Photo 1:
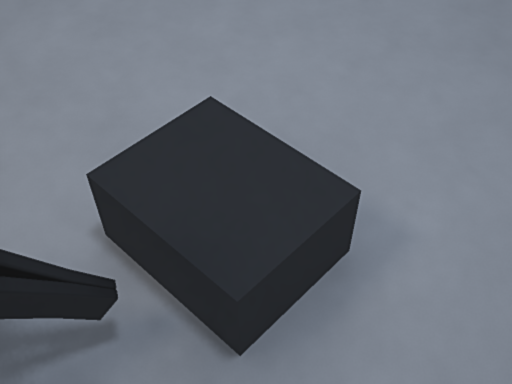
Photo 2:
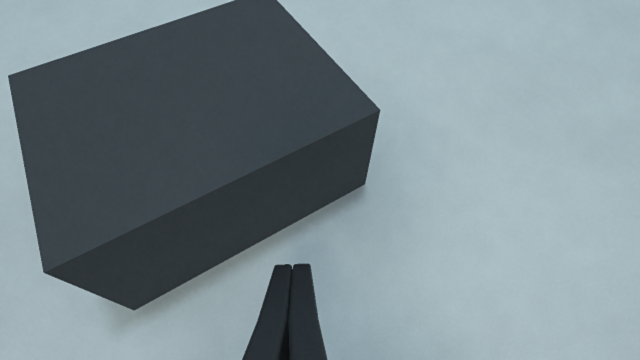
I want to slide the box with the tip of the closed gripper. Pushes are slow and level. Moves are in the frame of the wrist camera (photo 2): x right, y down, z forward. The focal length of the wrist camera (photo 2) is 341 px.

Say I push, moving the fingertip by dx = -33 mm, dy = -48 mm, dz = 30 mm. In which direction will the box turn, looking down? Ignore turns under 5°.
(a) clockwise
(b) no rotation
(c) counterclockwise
b
